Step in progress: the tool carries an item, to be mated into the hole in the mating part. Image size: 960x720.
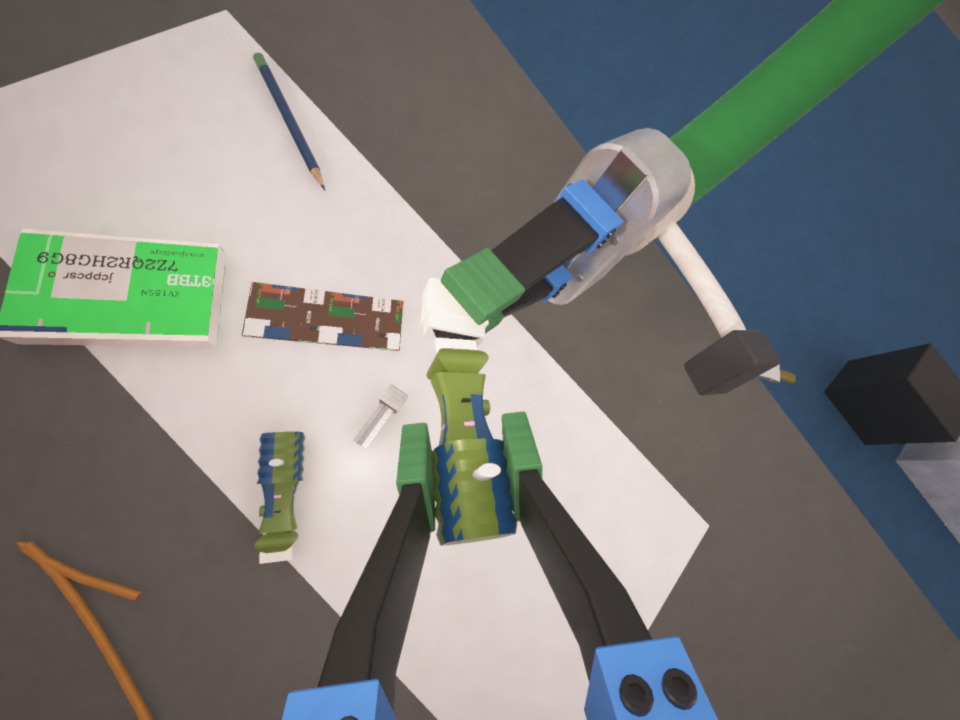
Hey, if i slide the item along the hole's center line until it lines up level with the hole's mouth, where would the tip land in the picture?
(454,337)
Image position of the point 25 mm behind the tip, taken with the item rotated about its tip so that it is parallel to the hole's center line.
(451,396)
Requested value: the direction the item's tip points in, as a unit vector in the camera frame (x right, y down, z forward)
[-0.14, -0.88, 0.45]
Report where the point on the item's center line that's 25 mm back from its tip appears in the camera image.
(460,395)
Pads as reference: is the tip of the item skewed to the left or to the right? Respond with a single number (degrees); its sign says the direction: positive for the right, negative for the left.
-1
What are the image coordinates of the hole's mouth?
(454,337)
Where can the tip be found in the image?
(453,342)
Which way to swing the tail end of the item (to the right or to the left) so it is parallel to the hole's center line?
left
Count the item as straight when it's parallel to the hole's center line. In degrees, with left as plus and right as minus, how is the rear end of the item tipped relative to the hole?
-8°
